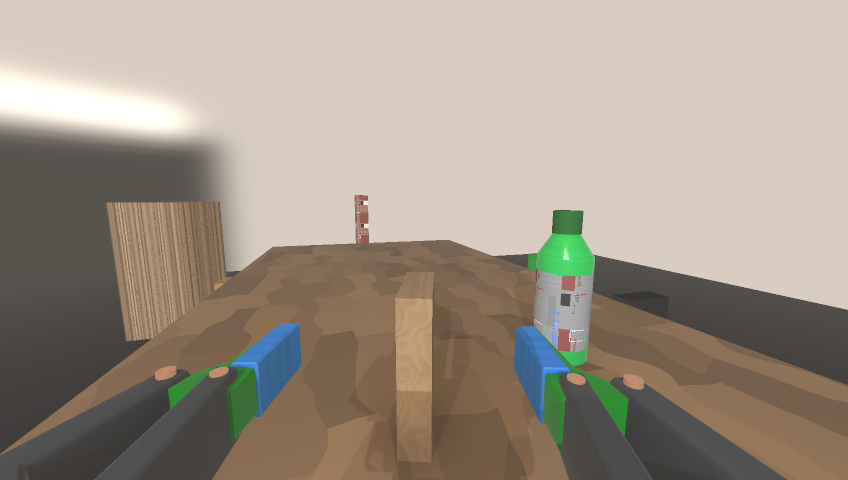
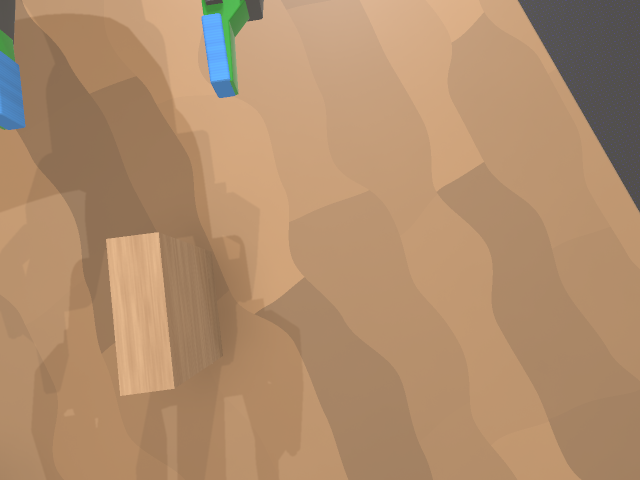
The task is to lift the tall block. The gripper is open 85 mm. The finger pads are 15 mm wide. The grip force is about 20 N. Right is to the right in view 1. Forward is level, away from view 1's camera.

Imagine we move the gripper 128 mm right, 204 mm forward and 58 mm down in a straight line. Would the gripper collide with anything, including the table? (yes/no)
yes
